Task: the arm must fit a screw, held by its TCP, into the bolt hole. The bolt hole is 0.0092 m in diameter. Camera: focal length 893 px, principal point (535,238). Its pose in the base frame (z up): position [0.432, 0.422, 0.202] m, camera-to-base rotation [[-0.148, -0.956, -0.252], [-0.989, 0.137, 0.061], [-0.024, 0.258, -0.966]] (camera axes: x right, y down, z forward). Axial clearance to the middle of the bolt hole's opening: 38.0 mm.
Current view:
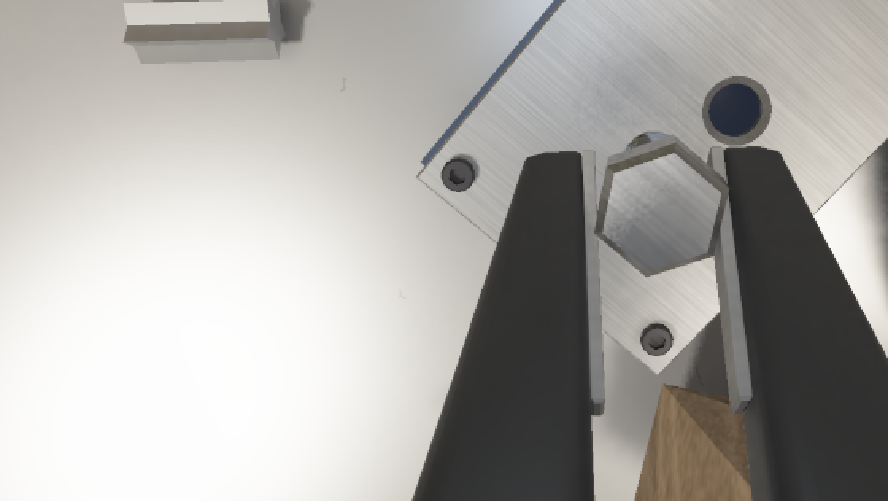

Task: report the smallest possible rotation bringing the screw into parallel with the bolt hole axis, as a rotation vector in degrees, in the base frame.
[4, 0, 0]

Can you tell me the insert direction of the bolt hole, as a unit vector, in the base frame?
[0.00, 0.00, -1.00]

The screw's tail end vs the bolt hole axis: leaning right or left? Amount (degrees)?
left, 4°

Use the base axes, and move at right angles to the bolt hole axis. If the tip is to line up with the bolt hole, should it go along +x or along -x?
-x

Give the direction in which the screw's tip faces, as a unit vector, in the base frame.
[0.00, -0.07, -1.00]

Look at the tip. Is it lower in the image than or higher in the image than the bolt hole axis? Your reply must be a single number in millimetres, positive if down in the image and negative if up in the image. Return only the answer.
1.9

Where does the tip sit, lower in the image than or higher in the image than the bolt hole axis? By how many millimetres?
lower, 1.9 mm

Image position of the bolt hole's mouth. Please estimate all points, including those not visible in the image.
(736,111)

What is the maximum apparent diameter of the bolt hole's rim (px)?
55 px

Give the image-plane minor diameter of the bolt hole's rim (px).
52 px

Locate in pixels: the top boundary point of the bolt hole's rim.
(738,84)

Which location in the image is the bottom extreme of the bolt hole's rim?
(735,137)

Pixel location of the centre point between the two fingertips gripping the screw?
(650,159)

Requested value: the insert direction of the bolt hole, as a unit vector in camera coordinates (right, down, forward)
[0.02, -0.26, 0.97]

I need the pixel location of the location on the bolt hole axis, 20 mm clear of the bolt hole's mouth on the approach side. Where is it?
(762,127)

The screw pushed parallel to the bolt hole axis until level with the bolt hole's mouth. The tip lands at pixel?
(629,122)
